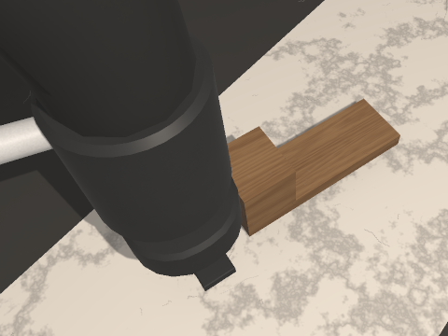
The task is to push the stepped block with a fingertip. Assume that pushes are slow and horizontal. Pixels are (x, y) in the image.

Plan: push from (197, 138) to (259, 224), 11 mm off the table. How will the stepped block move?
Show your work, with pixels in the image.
In the image, it goes mostly down.
The center of mass is at (283, 170). Projected to the push's height, it's at (283, 175).
The push's line passes left of the center of mass.
Pushing down, left of the center of mass, turns it counterclockwise.
Answer: It slides, and turns counterclockwise by about 55° (seen from above).
